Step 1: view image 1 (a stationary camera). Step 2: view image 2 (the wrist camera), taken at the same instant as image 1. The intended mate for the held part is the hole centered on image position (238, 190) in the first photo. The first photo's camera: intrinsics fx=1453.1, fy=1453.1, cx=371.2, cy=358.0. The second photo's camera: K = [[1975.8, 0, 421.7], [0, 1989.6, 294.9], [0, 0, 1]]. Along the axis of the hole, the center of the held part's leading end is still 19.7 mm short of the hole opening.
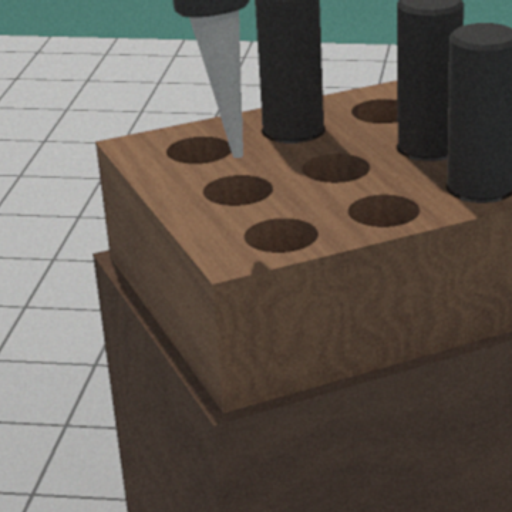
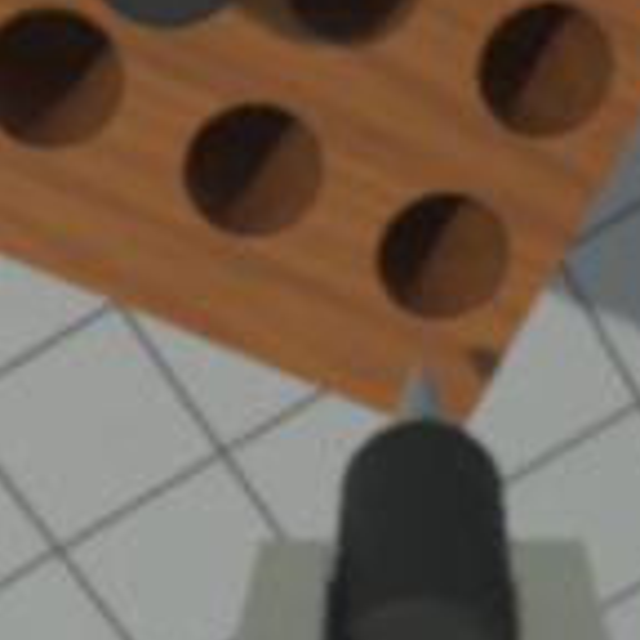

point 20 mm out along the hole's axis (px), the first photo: [232, 110]
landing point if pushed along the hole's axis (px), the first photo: [244, 238]
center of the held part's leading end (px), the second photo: [422, 370]
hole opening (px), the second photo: [254, 171]
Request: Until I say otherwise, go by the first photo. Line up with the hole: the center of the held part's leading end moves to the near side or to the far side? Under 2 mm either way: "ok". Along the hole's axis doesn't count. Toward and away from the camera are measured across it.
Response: far side
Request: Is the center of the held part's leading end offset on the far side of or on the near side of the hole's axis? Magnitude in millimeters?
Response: 24.2 mm to the near side
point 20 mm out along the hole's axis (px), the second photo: [271, 230]
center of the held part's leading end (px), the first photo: [238, 156]
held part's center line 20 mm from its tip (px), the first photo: [222, 64]
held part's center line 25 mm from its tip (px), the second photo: [422, 463]
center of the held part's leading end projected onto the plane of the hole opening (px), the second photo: [394, 303]
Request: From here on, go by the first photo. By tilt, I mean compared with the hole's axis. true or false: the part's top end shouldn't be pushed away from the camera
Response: true
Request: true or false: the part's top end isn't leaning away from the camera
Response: false
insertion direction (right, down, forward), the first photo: [0.01, 0.84, 0.54]
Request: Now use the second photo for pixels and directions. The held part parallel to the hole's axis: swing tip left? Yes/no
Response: yes
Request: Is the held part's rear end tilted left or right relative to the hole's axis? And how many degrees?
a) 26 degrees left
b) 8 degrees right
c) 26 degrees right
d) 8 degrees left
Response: d
